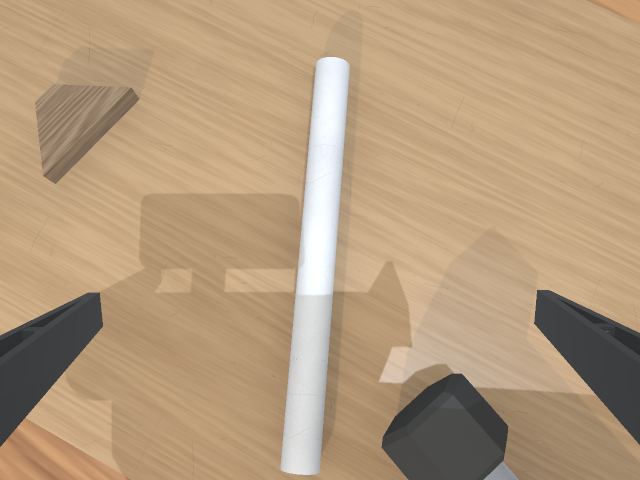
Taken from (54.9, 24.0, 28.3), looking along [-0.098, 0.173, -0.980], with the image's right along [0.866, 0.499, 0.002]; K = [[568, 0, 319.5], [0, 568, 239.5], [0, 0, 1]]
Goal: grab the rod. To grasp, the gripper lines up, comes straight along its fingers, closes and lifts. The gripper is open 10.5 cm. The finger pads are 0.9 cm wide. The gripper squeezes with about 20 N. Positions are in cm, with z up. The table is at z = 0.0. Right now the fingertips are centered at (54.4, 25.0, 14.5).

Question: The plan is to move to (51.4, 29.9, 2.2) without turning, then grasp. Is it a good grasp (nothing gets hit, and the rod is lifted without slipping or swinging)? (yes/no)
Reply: no

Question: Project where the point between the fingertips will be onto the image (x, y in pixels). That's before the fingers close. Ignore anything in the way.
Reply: (316, 207)
